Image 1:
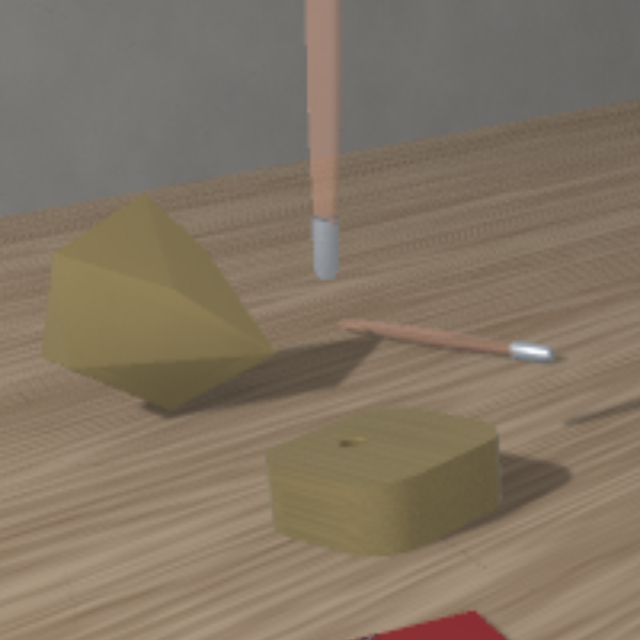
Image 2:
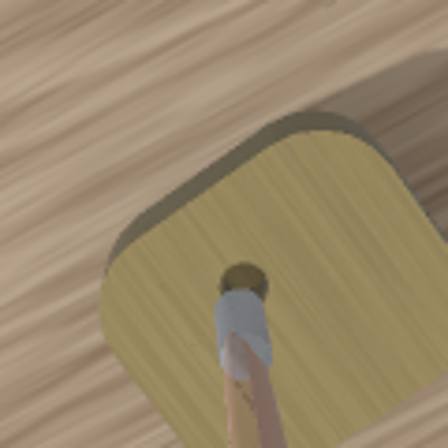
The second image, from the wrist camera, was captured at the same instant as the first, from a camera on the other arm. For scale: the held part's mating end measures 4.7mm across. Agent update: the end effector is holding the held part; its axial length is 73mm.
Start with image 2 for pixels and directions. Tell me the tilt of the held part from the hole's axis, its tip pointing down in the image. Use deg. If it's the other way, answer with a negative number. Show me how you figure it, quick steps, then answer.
Tip at [237, 302]
20 mm back along its center line: [253, 406]
If it were straight, that would be at [240, 371]
The difference has a component of 36.4 px down in the image
At about 11.35 px/mm, that's 36.4 / 11.35 = 3.2 mm
Its back end leans asin(3.2 / 20) = 9° that way, so its tip points up in the image
So: -9
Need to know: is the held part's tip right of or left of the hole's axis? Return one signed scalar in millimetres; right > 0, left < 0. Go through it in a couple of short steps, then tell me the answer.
Tip at [237, 302], hole at [245, 286]
Gap along the axis ≈ 29.4 mm
Pushed straight in, it lands at [234, 228]
Its miss has a component of 9.9 px left
Scale that way ≈ 8.92 px/mm
Offset = 9.9 / 8.92 = 1.1 mm
So: -1.1
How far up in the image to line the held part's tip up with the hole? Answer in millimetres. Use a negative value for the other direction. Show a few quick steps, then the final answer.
Tip at [237, 302], hole at [245, 286]
Gap along the axis ≈ 29.4 mm
Pushed straight in, it lands at [234, 228]
Its miss has a component of 58.4 px up in the image
Scale that way ≈ 8.62 px/mm
Offset = 58.4 / 8.62 = 6.8 mm
So: -6.8
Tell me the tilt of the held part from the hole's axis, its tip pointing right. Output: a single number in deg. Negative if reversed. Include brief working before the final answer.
Tip at [237, 302]
20 mm back along its center line: [253, 406]
If it were straight, that would be at [240, 371]
The difference has a component of 13.3 px right
At about 12.06 px/mm, that's 13.3 / 12.06 = 1.1 mm
Its back end leans asin(1.1 / 20) = 3° that way, so its tip points left
So: -3
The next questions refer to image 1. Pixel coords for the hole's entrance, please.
[353, 441]
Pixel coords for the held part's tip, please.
[326, 277]
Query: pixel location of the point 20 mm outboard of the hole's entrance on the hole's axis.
[343, 335]
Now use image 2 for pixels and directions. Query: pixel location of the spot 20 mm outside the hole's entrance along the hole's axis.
[248, 340]
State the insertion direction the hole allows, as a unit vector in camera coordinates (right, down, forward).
[-0.02, -0.21, 0.98]
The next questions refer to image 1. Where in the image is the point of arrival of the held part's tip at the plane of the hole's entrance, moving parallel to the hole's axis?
[340, 432]
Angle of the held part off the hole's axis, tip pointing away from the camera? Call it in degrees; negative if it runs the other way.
+9
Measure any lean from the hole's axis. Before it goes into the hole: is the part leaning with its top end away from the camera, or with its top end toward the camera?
toward
